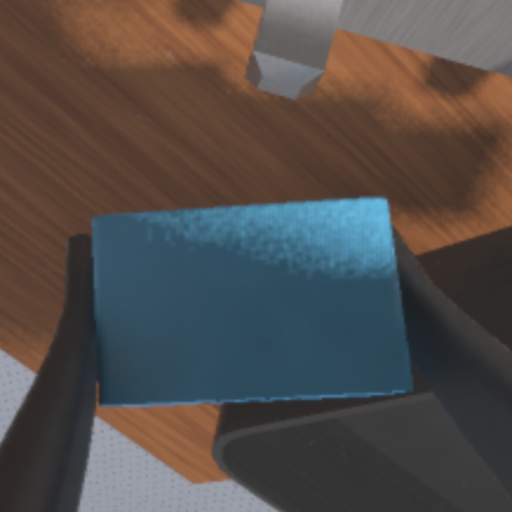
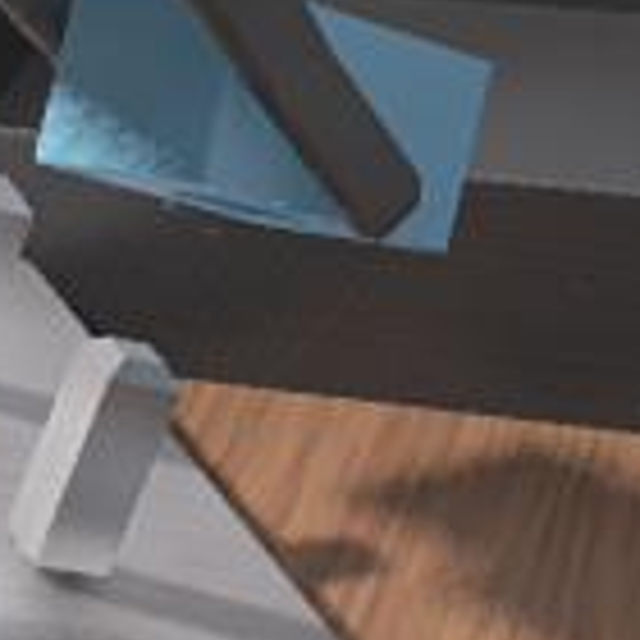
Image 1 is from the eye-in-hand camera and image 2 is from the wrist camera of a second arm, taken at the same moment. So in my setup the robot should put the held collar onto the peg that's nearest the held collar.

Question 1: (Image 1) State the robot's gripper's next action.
Swing the held collar's rear end 20° to the left and 3° nearer to the camera, pivoting on its leading end. Roll it 6° clockwise, as seen from its rear end. Shift the held collar 4.2 mm nearer to the camera. Then slide it straight on.
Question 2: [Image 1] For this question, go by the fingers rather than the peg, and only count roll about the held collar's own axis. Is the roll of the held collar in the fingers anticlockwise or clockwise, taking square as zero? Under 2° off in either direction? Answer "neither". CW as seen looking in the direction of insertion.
anticlockwise
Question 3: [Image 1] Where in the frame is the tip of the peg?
[279, 87]
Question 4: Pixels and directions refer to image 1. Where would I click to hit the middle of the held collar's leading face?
[236, 230]
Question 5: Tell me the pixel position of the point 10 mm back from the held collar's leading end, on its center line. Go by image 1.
[243, 314]
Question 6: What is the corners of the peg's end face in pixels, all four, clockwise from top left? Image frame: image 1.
[262, 75], [301, 86], [294, 99], [257, 88]
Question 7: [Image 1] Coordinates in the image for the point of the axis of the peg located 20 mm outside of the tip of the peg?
[237, 241]
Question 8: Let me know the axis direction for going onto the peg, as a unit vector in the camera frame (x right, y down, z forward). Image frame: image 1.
[0.30, -0.89, 0.34]
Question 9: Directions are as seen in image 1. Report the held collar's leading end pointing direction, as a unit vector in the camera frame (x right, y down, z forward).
[-0.04, -0.94, 0.33]
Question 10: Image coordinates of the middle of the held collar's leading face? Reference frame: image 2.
[235, 206]
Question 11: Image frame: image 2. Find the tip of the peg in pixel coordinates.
[137, 351]
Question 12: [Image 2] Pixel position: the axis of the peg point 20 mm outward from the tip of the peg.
[208, 178]
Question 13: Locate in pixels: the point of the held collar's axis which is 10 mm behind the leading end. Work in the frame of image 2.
[258, 111]
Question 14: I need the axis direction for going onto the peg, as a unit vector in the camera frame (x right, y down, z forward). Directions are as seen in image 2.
[-0.33, 0.88, 0.34]
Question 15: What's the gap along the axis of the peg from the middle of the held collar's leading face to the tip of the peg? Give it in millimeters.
17.8 mm
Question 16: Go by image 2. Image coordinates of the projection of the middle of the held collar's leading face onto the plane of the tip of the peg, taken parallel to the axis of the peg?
[172, 359]
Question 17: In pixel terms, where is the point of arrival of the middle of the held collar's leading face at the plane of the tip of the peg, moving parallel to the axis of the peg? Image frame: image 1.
[272, 98]
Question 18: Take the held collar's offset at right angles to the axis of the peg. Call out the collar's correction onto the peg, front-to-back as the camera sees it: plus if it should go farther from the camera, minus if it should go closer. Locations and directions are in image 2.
-2.0 mm
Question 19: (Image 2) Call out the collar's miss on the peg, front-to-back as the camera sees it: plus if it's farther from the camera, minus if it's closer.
+2.0 mm
